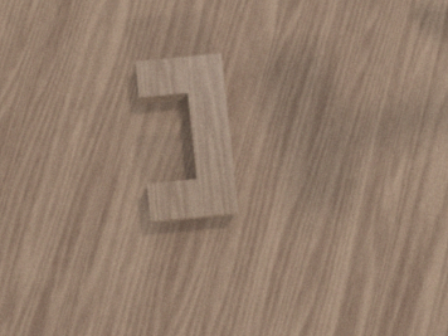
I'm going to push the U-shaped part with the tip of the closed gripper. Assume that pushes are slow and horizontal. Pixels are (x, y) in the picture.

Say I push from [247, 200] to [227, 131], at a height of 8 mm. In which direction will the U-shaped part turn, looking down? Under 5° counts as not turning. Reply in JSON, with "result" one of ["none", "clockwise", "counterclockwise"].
{"result": "none"}
